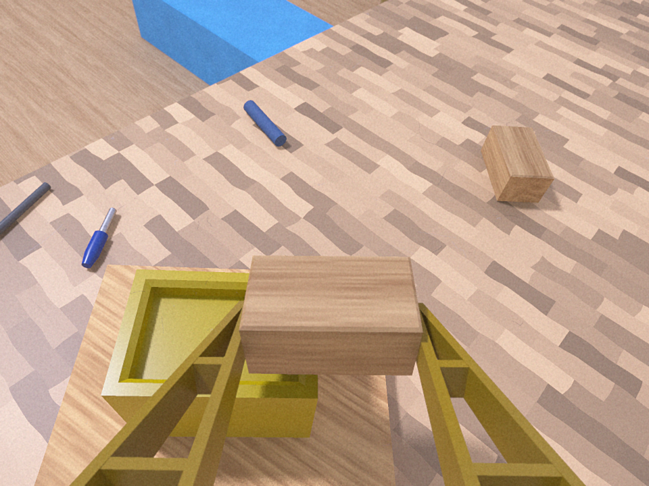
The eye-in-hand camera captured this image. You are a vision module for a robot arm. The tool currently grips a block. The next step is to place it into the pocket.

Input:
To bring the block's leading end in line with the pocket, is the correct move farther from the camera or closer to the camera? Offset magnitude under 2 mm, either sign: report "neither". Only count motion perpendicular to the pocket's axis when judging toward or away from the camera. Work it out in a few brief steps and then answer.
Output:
Leading end at (330, 337), pocket at (220, 329)
Gap along the axis ≈ 13.0 mm
Pushed straight in, it lands at (327, 353)
Its miss has a component of 29.5 px closer to the camera
Scale that way ≈ 2.77 px/mm
Offset = 29.5 / 2.77 = 10.6 mm
Answer: Farther

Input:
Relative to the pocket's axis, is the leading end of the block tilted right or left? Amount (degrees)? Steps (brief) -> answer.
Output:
Leading end at (330, 337)
20 mm back along its center line: (330, 295)
If it were straight, that would be at (337, 305)
The difference has a component of 5.0 px left
At about 3.58 px/mm, that's 5.0 / 3.58 = 1.4 mm
Its top leans asin(1.4 / 20) = 4° that way, so its leading end points right
Answer: Right, 4°

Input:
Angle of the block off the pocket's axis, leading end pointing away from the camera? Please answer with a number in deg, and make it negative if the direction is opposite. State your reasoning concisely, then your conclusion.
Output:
Leading end at (330, 337)
20 mm back along its center line: (330, 295)
If it were straight, that would be at (337, 305)
The difference has a component of 10.5 px farther from the camera
At about 3.18 px/mm, that's 10.5 / 3.18 = 3.3 mm
Its top leans asin(3.3 / 20) = 9° that way, so its leading end points closer to the camera
Answer: -9

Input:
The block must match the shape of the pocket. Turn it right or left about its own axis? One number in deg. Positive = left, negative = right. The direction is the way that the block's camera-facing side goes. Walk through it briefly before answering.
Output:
Across its leading end, its midline runs from (258, 336) to (403, 337)
Matched to the pocket, that would run from (257, 338) to (403, 335)
So it's rolled about 2° left
Answer: -2
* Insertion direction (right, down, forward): [-0.08, 0.60, 0.80]
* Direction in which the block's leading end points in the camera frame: [0.00, 0.72, 0.69]
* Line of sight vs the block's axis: 34°
